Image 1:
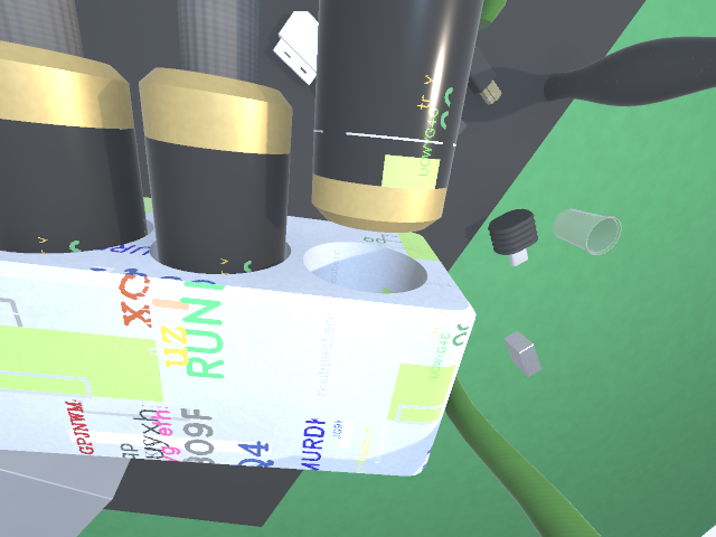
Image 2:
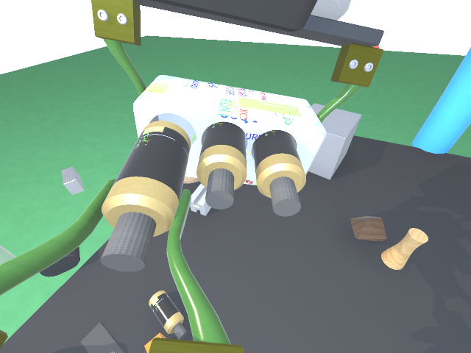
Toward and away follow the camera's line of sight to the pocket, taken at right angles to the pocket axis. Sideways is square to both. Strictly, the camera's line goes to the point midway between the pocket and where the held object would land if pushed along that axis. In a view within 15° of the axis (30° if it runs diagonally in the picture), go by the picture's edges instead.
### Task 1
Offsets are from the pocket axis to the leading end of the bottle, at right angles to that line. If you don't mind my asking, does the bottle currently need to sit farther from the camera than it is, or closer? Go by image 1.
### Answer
farther

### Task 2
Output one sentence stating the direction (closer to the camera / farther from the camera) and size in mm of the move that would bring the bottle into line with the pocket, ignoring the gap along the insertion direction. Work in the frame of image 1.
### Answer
Move it 3.6 mm farther from the camera.

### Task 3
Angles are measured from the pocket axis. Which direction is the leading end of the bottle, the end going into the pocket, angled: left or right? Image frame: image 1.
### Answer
right

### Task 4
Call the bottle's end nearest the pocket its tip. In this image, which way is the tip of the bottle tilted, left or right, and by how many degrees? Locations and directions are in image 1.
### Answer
Right, 3 degrees
